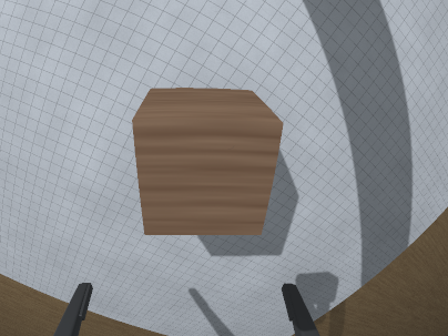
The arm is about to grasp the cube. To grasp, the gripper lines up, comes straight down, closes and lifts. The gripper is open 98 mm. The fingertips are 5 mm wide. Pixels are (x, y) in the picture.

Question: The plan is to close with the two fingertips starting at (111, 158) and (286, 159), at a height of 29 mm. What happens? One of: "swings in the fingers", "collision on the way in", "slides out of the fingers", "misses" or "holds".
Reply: holds
